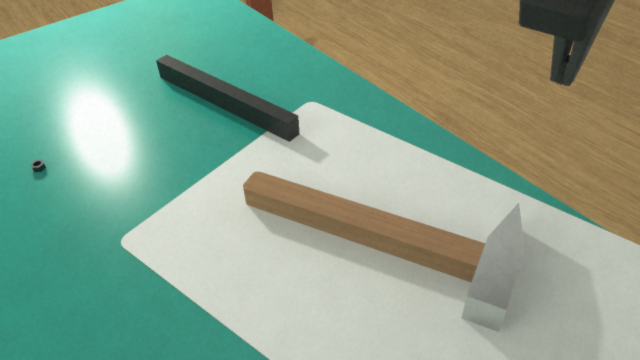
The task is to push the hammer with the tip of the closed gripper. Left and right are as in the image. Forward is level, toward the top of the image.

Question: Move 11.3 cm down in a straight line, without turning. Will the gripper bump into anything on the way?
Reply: No
